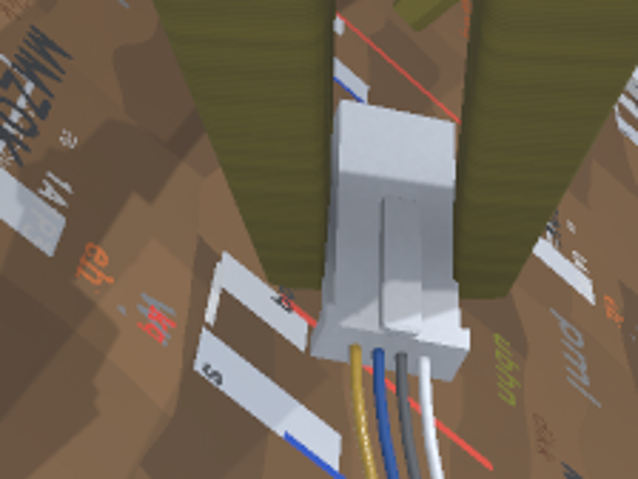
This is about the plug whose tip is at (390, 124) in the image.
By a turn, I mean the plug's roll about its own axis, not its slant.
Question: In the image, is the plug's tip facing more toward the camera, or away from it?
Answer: away
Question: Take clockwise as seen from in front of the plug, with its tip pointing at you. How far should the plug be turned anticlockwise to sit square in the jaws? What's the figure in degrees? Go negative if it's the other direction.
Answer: -15
